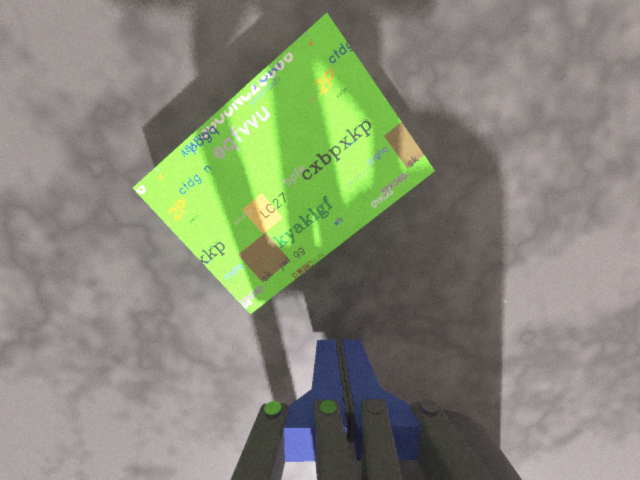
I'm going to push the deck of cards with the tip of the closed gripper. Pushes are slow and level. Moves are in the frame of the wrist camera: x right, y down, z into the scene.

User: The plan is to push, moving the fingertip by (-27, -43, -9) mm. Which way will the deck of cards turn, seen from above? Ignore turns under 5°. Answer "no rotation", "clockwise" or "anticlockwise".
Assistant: clockwise
